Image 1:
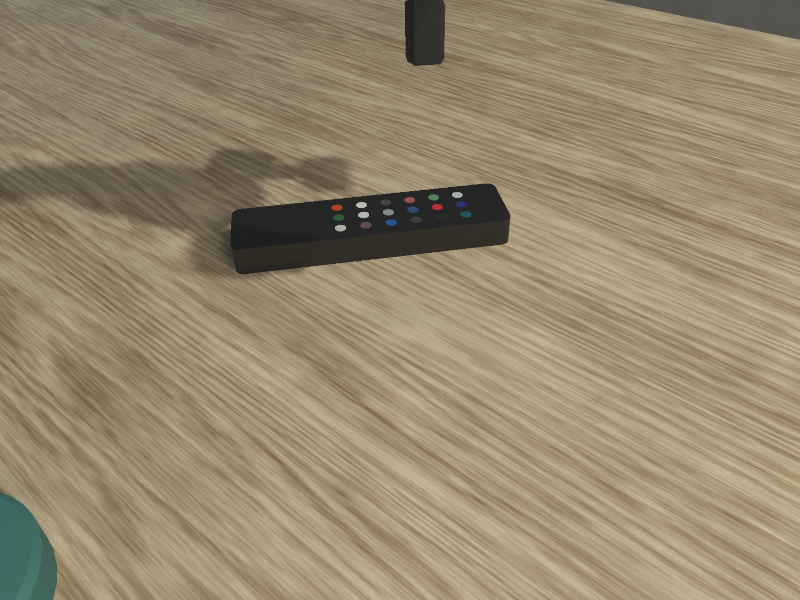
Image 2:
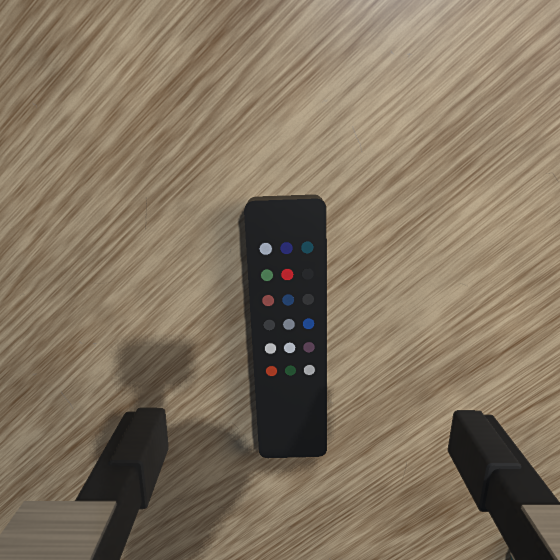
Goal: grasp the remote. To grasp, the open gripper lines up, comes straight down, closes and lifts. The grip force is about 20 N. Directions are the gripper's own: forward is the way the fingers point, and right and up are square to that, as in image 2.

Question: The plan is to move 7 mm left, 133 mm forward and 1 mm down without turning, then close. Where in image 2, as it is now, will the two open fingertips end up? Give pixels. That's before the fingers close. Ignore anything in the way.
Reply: (210, 295) and (360, 296)

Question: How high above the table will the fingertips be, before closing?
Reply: 5 mm

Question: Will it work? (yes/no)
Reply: yes

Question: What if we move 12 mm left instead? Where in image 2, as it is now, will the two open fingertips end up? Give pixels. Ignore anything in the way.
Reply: (130, 428) and (412, 430)

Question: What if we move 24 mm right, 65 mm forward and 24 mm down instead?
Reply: (252, 386) and (443, 388)

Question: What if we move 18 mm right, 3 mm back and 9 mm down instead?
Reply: (220, 456) and (502, 458)
